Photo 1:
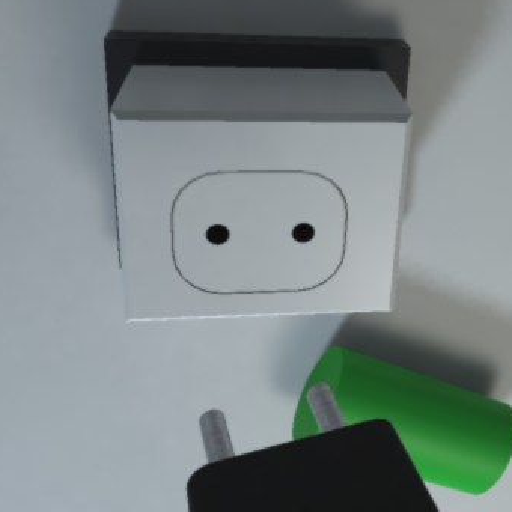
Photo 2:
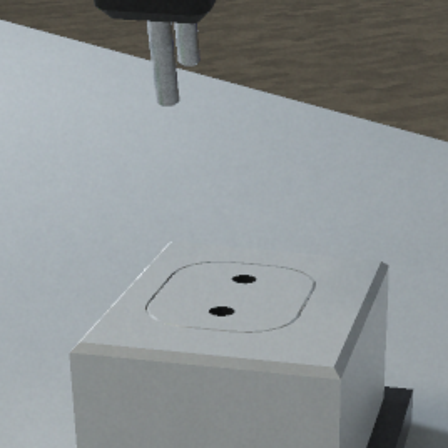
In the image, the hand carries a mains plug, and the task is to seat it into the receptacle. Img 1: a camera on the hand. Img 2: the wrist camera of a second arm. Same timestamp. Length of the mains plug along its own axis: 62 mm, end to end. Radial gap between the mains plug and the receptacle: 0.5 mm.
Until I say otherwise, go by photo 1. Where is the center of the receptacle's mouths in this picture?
[261, 233]
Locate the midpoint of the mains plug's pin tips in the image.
[265, 403]
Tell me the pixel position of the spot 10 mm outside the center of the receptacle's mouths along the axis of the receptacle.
[262, 256]
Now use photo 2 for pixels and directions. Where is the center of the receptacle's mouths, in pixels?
[233, 294]
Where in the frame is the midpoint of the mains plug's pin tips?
[179, 82]
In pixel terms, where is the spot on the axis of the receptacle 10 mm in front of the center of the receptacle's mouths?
[232, 249]
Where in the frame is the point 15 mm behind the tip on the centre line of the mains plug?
[171, 6]
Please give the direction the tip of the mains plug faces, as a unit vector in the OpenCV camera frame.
[-0.05, 0.77, 0.63]
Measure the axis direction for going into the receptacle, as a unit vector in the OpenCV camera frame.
[-0.07, 0.88, 0.46]
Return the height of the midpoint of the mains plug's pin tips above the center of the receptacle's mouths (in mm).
43.1 mm
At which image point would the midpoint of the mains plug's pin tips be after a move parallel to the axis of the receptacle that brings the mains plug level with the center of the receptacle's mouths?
[186, 289]
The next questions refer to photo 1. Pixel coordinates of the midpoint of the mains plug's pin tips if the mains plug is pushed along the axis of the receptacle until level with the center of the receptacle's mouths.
[259, 272]
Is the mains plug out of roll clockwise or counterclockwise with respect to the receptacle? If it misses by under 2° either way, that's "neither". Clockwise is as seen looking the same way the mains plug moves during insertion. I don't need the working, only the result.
counterclockwise
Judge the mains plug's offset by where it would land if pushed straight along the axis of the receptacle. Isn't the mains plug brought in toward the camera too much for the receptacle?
No
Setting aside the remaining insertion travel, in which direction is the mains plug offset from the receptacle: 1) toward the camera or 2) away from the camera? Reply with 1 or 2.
2
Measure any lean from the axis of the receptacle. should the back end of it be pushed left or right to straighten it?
left
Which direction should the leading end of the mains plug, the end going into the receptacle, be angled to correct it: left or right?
right
